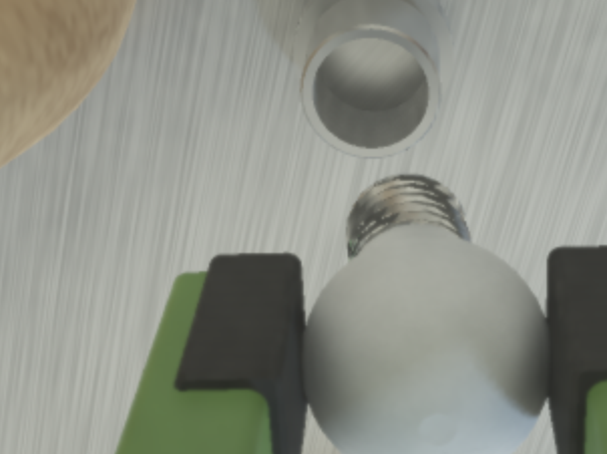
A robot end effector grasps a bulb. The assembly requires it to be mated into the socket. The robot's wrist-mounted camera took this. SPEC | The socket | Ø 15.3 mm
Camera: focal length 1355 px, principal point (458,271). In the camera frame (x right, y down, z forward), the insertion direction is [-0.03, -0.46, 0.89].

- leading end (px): (406,226)
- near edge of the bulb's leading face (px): (408,172)
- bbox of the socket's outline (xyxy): [312, 38, 428, 148]
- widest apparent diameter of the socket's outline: 117 px
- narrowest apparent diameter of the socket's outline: 109 px
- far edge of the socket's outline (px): (369,148)
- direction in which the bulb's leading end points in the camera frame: [-0.10, -0.46, 0.88]
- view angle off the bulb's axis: 26°
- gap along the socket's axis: 29.6 mm
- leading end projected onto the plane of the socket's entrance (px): (406,130)
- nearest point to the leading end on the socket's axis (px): (364,185)

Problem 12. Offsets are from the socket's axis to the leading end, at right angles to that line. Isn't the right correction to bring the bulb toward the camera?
Yes

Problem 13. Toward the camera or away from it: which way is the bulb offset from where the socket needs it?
Away

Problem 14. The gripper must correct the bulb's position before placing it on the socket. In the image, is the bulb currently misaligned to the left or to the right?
To the right
